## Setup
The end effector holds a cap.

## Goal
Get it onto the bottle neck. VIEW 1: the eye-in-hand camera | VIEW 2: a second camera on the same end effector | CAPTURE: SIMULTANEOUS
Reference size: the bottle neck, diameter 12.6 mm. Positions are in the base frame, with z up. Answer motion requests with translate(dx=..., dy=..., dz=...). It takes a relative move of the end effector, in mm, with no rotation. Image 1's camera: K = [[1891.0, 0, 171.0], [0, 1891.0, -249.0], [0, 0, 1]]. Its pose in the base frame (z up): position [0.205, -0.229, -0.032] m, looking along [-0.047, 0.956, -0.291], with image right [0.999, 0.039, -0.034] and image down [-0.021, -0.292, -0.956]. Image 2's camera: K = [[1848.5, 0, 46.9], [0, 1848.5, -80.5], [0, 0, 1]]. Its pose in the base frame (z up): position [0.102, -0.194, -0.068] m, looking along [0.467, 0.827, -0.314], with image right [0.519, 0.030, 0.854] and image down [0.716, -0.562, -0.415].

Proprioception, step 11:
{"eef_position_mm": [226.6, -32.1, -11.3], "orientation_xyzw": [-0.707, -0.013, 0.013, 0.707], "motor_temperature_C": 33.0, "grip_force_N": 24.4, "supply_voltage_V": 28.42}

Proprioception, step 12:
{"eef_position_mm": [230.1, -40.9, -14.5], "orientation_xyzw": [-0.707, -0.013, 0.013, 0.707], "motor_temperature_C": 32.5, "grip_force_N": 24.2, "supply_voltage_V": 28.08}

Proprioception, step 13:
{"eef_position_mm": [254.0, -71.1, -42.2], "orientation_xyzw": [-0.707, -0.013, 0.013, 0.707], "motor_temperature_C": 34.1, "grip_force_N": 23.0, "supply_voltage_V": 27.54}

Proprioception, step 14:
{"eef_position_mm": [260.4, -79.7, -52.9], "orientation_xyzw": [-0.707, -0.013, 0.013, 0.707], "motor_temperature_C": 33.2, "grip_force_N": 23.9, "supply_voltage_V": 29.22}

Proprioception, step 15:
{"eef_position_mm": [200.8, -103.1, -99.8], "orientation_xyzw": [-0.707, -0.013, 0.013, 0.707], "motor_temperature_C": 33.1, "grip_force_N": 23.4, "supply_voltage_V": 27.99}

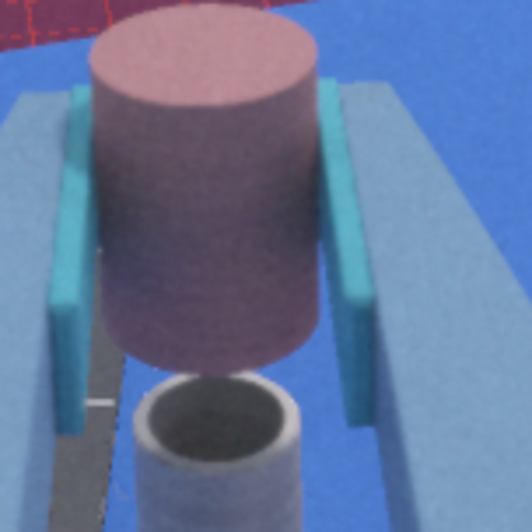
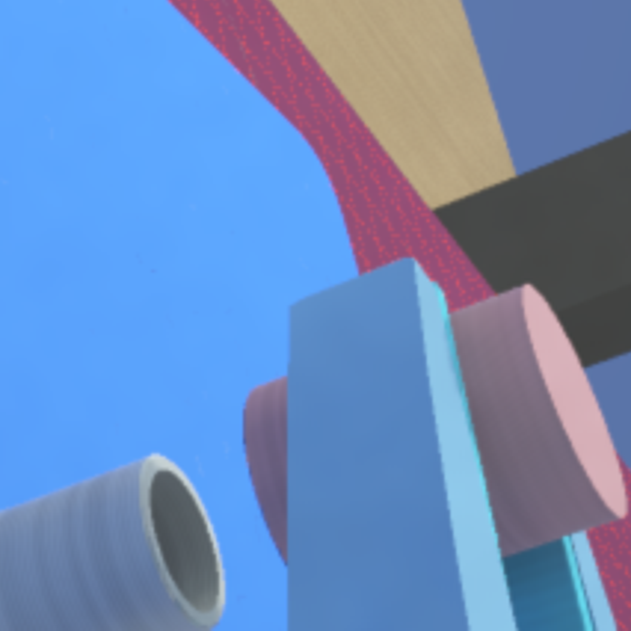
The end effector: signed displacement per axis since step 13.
[-53.2, -32.0, -57.6]
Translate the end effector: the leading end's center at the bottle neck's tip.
translate(dx=0.1, dy=-0.2, dz=-8.8)
